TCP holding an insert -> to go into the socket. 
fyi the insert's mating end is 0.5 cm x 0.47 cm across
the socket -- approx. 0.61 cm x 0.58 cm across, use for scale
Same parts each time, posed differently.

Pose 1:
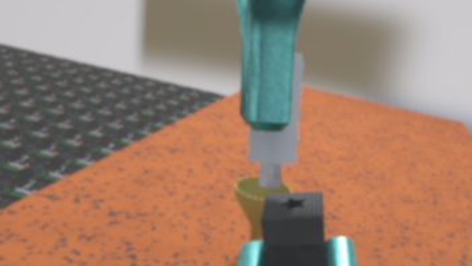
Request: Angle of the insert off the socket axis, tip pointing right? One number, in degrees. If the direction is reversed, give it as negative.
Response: -8
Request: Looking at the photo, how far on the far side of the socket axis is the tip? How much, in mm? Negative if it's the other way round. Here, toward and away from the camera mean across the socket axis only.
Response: 3.8
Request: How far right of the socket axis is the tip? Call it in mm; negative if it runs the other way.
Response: -4.6
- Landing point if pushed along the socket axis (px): (271, 198)

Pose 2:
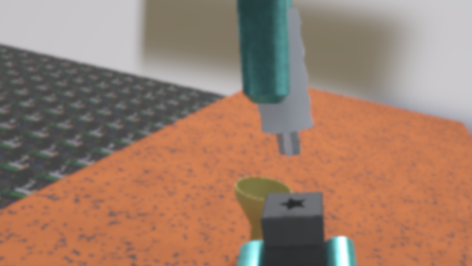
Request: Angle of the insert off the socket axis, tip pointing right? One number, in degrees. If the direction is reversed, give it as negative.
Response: 4
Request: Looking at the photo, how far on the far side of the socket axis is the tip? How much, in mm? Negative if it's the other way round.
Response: 2.2
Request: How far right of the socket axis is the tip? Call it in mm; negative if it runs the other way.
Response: 0.4
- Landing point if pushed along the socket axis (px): (294, 199)

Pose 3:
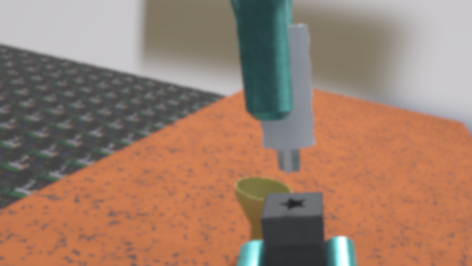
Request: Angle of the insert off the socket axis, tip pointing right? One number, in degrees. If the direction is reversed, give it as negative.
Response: 0
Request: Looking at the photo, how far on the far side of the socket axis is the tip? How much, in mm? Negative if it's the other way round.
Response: 0.0
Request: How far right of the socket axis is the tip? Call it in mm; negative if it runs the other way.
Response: 0.0
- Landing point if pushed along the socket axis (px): (293, 203)

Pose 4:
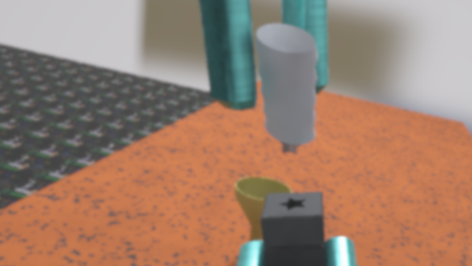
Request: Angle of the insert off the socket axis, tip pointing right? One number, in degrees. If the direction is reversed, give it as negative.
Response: -1
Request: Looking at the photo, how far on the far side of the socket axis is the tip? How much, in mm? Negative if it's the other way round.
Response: 3.8
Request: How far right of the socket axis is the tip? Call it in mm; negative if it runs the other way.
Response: 0.4
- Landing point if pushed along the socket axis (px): (294, 196)

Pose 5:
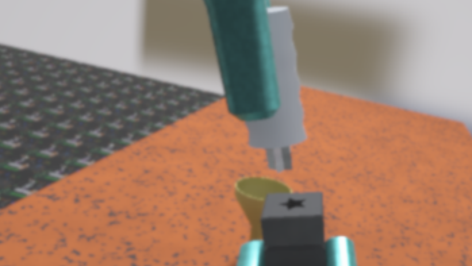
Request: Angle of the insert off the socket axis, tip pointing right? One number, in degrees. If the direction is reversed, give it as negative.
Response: 4
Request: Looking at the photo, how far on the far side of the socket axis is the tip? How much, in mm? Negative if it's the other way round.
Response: -6.9
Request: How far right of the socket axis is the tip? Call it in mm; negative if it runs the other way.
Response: -1.7
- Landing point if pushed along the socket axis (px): (286, 218)

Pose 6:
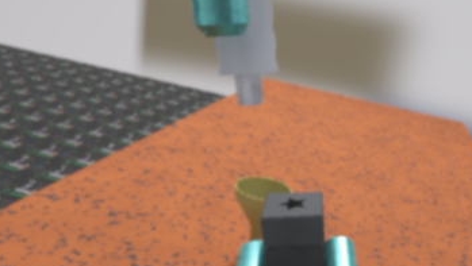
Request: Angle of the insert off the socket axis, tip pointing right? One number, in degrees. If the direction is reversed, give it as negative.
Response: 0
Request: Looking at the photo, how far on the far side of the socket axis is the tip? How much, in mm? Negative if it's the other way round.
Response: -4.7
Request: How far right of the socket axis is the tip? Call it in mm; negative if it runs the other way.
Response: -6.5
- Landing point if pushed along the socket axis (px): (263, 216)
